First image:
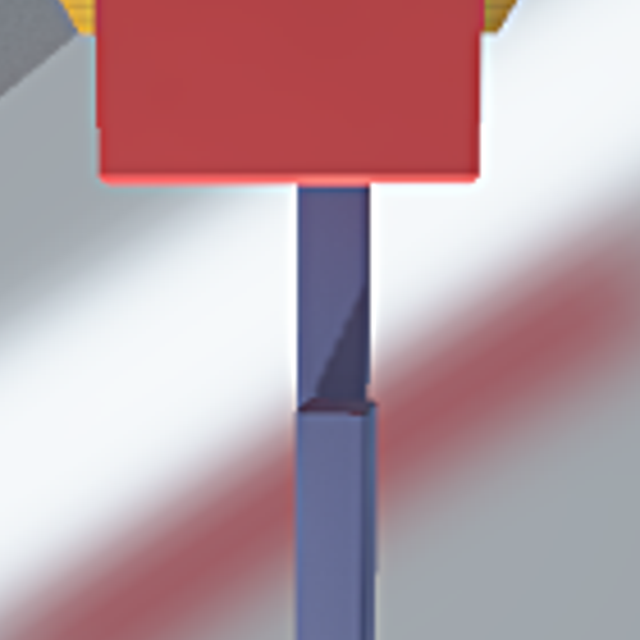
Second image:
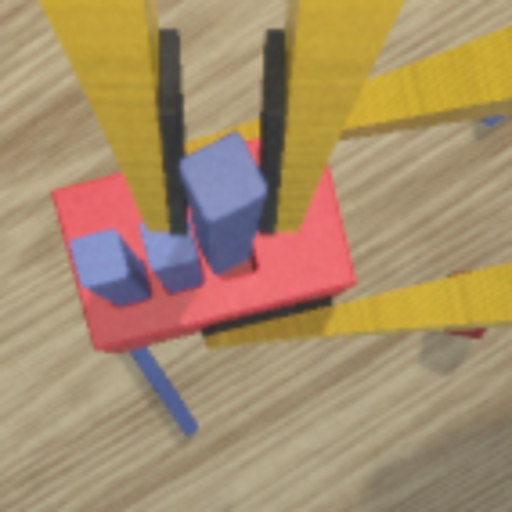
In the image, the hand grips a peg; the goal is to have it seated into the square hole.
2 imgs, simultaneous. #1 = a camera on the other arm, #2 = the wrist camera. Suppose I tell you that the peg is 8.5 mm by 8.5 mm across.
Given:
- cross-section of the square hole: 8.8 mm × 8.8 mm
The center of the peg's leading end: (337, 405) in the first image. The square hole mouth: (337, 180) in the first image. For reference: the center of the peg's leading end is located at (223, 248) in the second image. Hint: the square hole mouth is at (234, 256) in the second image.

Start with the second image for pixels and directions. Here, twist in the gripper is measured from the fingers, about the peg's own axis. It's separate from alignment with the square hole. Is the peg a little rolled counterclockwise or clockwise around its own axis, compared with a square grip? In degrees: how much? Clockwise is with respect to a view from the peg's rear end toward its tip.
27.1° counterclockwise

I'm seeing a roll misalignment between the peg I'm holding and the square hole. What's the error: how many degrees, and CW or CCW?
13.0° CCW

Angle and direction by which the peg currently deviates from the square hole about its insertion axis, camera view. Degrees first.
13.0° counterclockwise

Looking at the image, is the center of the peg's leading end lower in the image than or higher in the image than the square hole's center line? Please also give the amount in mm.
0.9 mm lower
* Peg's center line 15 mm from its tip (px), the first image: (336, 530)
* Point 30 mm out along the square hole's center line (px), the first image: (335, 445)
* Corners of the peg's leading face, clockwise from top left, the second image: (194, 238), (232, 218), (252, 257), (214, 277)
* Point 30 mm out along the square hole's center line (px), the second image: (236, 241)
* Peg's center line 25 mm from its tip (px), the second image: (223, 233)
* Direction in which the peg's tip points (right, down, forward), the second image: [-0.03, -0.13, 0.99]
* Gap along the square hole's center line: 25.8 mm
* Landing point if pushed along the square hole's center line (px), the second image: (223, 260)
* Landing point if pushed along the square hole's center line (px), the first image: (338, 179)

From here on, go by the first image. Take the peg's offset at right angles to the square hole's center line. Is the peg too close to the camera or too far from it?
Too far
